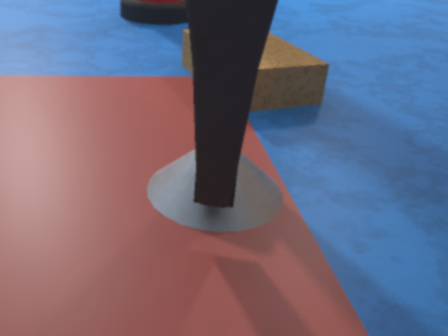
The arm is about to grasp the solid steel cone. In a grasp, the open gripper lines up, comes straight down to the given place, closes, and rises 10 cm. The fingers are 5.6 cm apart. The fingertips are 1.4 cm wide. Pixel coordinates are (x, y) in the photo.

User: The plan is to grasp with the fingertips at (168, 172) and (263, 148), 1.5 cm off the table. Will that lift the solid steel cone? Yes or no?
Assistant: No
